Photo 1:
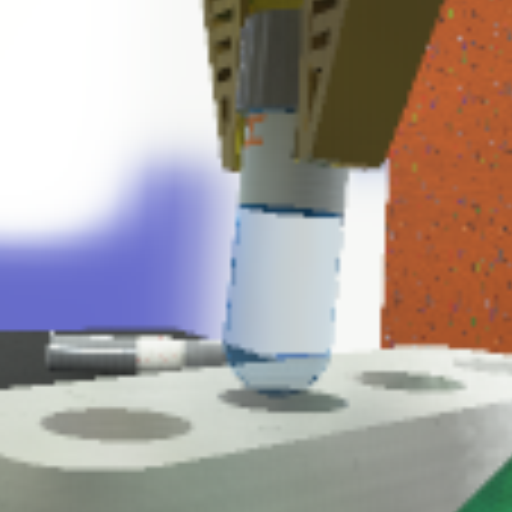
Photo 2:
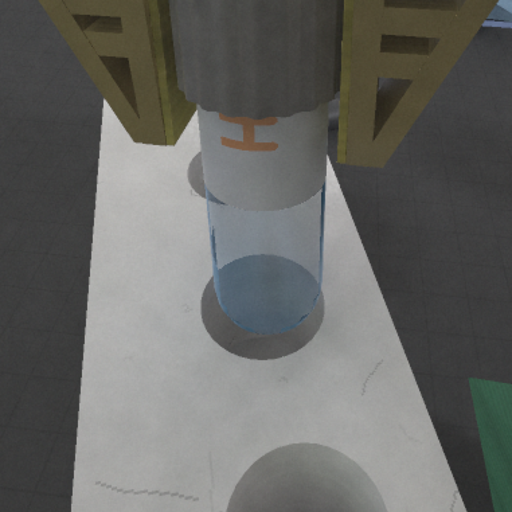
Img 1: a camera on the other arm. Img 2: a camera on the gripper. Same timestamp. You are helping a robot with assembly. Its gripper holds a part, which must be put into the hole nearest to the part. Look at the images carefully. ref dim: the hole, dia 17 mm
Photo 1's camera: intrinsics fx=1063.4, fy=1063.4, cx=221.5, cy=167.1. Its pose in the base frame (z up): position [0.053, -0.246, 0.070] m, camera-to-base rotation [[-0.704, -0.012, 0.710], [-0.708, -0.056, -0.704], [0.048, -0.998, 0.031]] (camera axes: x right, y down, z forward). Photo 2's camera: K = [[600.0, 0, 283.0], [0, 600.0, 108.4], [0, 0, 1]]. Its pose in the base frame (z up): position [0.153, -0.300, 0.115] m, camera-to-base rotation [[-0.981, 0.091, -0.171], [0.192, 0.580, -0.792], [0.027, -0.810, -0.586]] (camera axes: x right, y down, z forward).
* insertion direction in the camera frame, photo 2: [-0.03, 0.81, 0.59]
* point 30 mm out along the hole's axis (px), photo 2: (264, 129)
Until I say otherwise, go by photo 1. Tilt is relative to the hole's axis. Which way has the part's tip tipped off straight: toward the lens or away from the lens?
Toward the lens, by 5°.
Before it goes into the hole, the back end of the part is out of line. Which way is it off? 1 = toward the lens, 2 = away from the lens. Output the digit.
2
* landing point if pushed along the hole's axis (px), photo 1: (272, 402)
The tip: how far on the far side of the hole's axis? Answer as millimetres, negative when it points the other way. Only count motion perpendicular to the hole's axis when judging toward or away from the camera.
-2.2
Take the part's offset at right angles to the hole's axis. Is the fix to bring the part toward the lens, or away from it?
Away from the lens, 2.2 mm.
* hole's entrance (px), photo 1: (282, 399)
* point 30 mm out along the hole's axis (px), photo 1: (293, 166)
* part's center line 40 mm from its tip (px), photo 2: (261, 35)
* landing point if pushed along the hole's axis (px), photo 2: (269, 317)
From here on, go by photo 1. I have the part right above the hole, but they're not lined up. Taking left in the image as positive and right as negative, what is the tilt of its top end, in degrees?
-3°
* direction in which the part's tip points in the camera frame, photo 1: [-0.11, 0.99, -0.11]
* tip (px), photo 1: (272, 394)
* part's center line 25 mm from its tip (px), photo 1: (292, 199)
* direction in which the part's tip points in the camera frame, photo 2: [0.01, 0.86, 0.51]
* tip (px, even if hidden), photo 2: (269, 313)
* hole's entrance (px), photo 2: (262, 302)
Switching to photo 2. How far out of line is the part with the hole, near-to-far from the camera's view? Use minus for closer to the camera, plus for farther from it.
-2.4 mm
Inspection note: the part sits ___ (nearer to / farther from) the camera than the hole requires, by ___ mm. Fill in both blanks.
Nearer to, 2.4 mm
